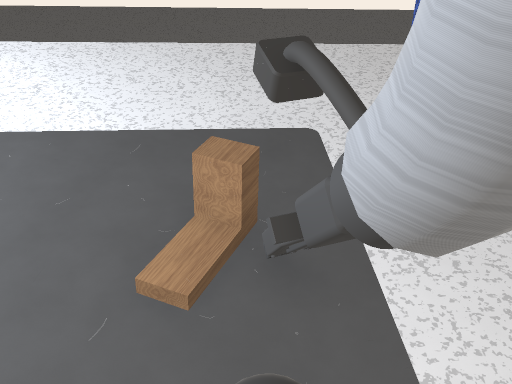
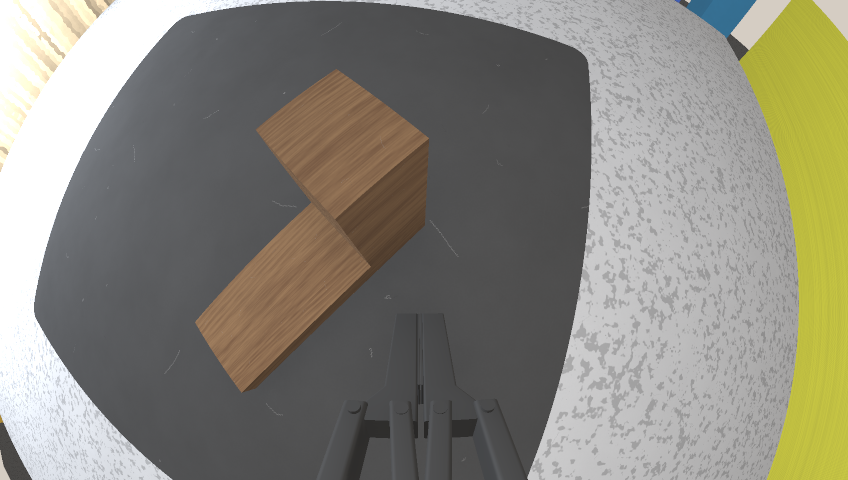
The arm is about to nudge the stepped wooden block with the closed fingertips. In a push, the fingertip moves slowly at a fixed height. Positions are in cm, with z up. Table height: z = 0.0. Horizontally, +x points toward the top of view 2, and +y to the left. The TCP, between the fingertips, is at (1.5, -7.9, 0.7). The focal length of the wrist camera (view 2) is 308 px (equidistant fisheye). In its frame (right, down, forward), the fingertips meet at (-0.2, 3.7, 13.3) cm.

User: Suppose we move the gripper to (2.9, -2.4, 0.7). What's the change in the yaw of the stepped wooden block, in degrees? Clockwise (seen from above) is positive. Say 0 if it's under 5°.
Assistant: 27
